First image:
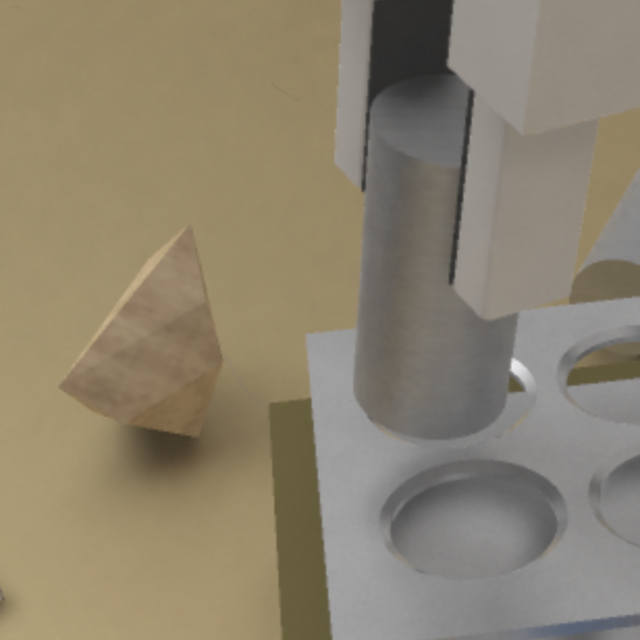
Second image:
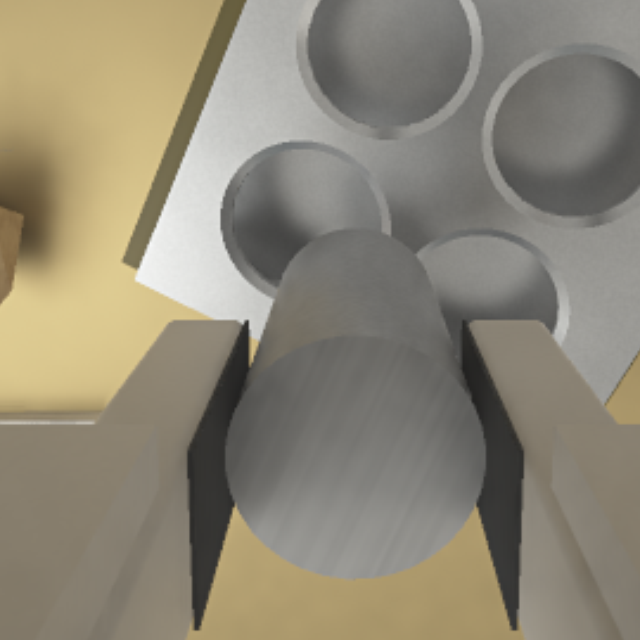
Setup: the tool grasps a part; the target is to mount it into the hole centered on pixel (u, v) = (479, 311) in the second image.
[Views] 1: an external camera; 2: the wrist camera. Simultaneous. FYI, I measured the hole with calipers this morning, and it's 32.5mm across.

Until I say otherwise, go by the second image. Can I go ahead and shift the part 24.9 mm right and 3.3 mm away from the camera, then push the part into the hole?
Not yet. Tilt the part's back end 7° left and 7° away from the camera, pivoting on its tip. Then make that move, and push it straight in.
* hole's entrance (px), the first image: [473, 517]
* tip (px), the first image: [430, 389]
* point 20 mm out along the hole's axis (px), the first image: [467, 434]
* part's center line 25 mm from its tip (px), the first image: [440, 285]
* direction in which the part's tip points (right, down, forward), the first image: [-0.11, 0.70, 0.71]
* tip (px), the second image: [355, 304]
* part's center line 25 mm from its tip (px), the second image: [355, 351]
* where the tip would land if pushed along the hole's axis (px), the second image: [364, 279]
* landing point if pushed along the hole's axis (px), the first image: [435, 444]
